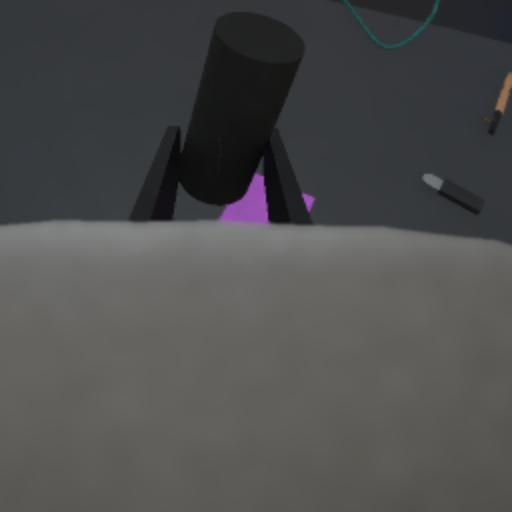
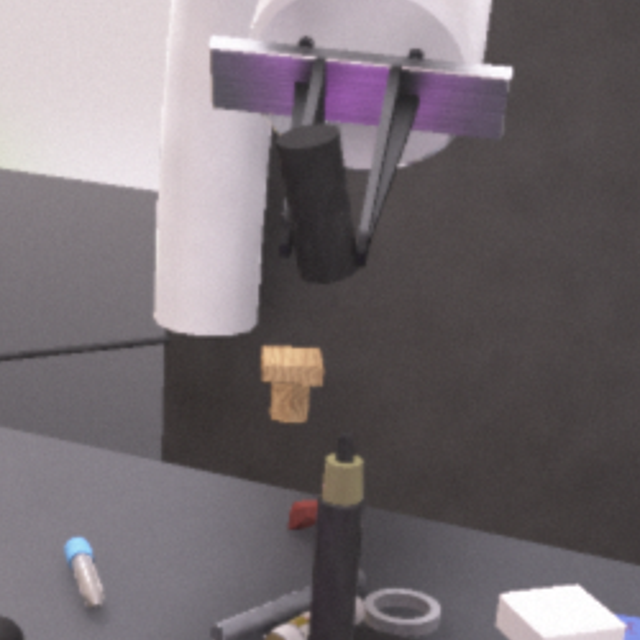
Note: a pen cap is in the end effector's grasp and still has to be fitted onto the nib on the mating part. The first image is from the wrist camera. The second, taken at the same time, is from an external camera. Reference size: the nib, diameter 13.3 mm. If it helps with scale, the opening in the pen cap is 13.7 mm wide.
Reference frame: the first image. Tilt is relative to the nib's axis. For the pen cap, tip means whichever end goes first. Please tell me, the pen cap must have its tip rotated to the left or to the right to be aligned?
To the right.

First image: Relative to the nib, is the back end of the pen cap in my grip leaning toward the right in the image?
Yes

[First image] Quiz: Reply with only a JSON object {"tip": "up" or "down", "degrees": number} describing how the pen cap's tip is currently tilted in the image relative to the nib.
{"tip": "down", "degrees": 12}

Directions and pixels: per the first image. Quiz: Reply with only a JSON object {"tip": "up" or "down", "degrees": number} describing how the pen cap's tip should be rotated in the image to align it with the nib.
{"tip": "up", "degrees": 12}

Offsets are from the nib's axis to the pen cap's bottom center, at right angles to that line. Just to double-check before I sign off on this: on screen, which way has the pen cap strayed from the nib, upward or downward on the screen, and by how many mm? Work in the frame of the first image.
Upward, 32.3 mm

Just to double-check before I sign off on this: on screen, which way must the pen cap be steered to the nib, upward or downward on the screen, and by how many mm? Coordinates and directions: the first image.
Downward, 32.3 mm
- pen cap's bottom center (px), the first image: [213, 177]
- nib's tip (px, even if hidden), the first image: [186, 344]
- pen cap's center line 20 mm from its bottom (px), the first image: [234, 116]
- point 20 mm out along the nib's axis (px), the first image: [184, 336]
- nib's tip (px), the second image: [346, 434]
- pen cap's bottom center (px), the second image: [329, 270]
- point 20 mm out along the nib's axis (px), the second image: [351, 375]
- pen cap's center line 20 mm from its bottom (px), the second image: [318, 205]
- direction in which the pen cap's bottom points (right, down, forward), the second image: [0.16, 0.82, 0.56]
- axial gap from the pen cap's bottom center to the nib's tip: 61.0 mm
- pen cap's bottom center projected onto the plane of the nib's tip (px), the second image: [314, 468]
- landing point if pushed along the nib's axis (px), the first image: [209, 257]
